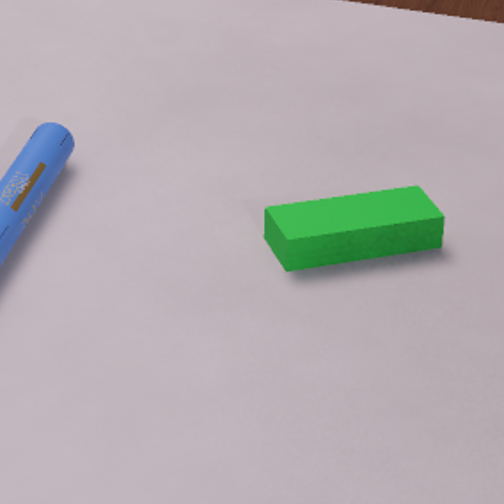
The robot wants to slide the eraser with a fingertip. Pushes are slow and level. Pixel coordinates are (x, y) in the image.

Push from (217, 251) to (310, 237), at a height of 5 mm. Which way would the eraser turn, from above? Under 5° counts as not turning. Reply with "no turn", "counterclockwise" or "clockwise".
no turn
